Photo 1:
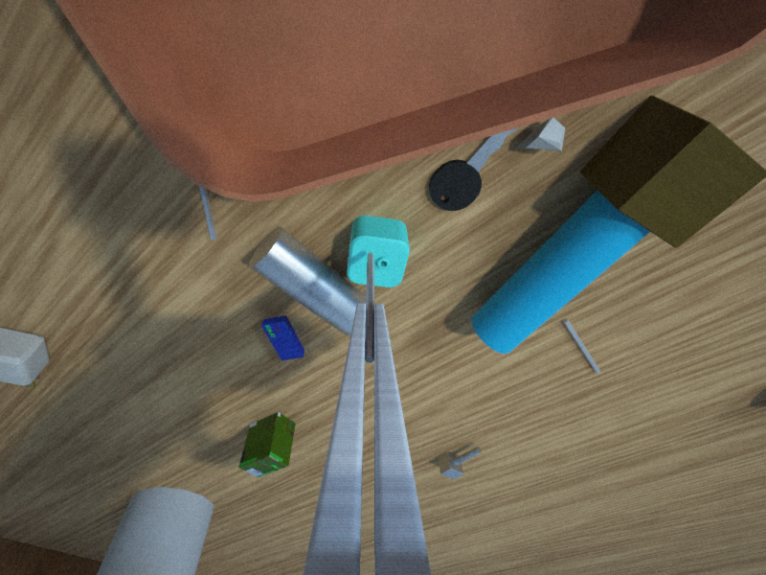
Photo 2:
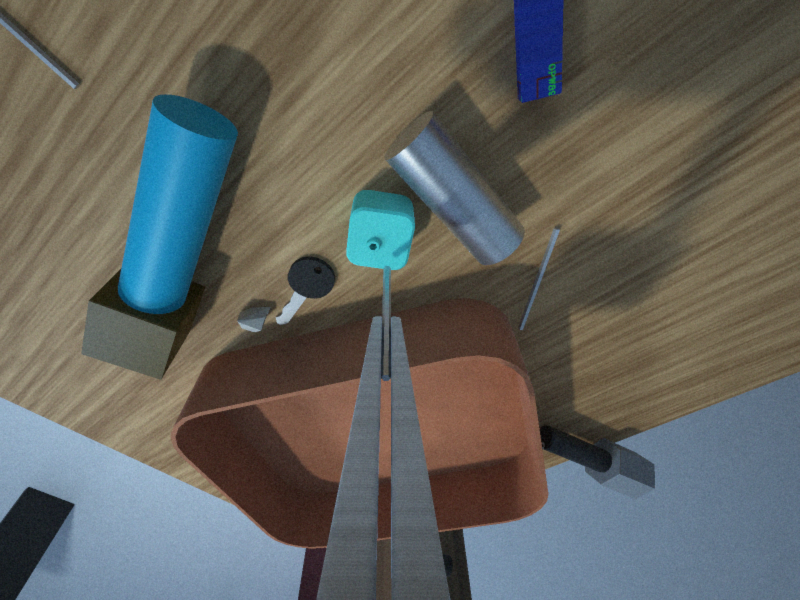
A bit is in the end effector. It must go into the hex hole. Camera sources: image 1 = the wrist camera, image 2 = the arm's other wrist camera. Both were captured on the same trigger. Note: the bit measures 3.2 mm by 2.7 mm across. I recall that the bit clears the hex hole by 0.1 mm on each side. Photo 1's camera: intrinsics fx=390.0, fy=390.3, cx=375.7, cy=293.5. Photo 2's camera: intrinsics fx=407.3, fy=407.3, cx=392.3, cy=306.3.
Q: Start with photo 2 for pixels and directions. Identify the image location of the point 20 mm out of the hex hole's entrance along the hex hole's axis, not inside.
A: x=371, y=273
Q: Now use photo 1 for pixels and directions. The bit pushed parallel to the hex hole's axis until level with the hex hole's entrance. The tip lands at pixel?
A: x=370, y=249
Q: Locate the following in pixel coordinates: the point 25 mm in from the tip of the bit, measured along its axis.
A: x=370, y=290
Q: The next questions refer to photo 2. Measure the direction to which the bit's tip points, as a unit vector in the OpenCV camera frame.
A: [0.00, -0.63, 0.78]
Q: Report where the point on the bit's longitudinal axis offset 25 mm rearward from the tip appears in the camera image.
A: x=386, y=305
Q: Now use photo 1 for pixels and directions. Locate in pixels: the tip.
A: x=370, y=254
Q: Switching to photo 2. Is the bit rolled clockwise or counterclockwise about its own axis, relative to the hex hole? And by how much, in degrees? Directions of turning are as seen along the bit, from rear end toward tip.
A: Unclear from this view: probably between 6.0 degrees clockwise and 30.0 degrees counterclockwise. I'd look again from closer, or from another side.
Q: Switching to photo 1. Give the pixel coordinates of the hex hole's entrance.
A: x=383, y=264
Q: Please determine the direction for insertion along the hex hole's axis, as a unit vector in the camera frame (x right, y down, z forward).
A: [-0.01, -0.65, 0.76]
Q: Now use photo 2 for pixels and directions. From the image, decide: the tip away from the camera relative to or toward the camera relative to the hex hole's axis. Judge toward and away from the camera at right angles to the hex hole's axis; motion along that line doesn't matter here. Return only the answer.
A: away
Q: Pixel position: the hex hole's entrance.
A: x=373, y=246
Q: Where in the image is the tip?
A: x=387, y=268
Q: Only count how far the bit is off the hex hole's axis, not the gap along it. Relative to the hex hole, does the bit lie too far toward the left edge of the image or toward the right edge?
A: It lies too far toward the right edge.
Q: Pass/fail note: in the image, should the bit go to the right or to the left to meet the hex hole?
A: To the left
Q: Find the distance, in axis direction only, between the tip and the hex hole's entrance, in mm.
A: 4
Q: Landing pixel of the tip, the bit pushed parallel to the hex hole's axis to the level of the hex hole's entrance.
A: x=387, y=263
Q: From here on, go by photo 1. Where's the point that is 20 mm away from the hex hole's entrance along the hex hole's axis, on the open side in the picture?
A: x=384, y=292
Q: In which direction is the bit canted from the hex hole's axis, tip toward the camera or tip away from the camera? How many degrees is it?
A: 1.3 degrees away
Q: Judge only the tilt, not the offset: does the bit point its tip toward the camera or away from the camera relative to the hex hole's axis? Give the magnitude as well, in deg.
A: 1.3 degrees away
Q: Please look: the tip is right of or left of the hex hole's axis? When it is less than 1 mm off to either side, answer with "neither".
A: left
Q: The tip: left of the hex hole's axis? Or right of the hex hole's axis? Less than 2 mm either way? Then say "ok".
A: left
